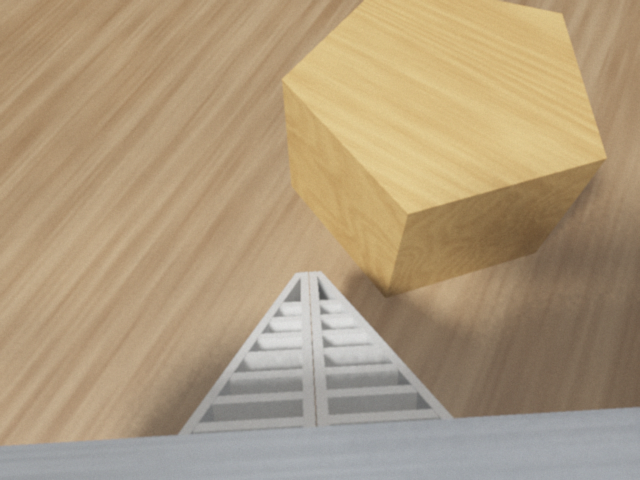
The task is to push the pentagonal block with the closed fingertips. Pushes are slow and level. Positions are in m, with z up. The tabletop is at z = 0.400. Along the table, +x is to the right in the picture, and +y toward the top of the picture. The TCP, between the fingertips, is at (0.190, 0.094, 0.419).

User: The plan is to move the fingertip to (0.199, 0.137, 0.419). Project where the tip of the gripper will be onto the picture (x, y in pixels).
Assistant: (346, 146)

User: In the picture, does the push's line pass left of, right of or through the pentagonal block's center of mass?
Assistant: Left of it

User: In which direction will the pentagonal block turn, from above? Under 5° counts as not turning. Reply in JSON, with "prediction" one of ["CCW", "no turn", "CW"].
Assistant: {"prediction": "CW"}
